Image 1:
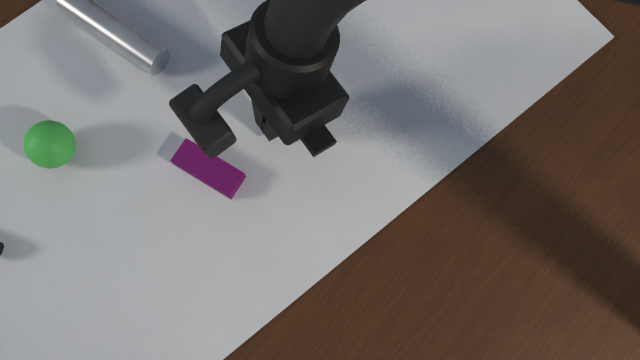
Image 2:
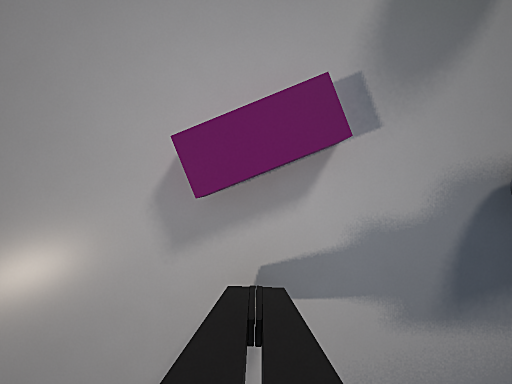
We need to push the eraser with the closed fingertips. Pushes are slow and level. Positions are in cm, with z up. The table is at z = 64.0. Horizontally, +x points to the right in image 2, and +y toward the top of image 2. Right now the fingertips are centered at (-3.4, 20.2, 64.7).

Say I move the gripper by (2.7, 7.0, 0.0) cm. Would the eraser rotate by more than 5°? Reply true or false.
true

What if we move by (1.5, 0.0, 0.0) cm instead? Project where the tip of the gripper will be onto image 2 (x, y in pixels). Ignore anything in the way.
(295, 298)

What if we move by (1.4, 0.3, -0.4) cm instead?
(289, 286)

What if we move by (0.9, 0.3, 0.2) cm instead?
(278, 292)

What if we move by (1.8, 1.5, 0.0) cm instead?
(303, 260)
